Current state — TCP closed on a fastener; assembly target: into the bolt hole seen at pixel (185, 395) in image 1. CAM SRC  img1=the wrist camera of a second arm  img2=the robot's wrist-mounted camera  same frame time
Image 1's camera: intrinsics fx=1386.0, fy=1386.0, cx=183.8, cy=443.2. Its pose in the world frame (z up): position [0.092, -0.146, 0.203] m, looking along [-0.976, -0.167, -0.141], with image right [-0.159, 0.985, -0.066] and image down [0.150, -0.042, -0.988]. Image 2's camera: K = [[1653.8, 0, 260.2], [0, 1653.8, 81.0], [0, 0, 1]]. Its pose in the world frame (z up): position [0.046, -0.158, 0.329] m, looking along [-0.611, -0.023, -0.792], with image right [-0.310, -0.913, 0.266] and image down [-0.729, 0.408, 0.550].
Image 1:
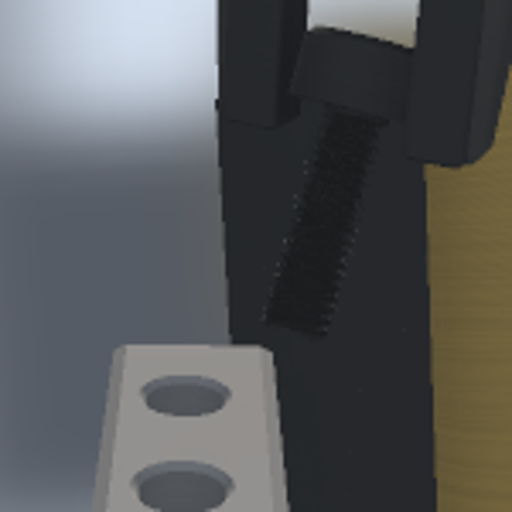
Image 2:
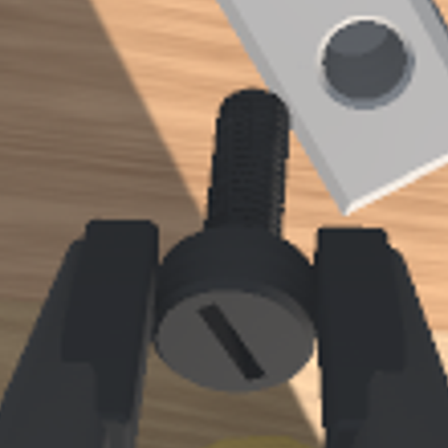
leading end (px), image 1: (293, 330)
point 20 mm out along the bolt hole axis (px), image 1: (187, 234)

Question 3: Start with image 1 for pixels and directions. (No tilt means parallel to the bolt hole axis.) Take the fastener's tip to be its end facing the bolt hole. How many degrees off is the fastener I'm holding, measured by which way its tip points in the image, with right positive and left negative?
-13.3°

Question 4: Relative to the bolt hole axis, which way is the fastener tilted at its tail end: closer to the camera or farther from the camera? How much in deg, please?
farther, 15.9°

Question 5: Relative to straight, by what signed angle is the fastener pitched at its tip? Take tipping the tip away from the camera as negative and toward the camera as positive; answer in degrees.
+15.9°
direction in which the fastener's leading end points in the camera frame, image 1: [-0.26, 0.94, 0.22]
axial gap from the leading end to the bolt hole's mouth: 10.4 mm
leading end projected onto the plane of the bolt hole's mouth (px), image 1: (288, 413)
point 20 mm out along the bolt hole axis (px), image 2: (382, 125)
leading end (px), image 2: (254, 115)
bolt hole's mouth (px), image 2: (365, 63)
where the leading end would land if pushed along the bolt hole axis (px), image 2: (252, 83)

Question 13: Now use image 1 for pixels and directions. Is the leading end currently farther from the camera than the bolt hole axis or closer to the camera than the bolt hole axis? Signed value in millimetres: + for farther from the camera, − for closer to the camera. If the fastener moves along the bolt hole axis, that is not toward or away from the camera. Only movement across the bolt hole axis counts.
-3.7

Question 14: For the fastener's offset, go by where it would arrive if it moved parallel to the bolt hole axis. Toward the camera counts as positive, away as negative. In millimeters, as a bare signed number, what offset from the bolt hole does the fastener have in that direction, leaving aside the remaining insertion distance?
3.7
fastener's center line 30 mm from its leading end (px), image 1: (370, 63)
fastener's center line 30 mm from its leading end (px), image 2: (233, 325)

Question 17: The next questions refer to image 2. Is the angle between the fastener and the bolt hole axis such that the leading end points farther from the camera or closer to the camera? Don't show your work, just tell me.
closer
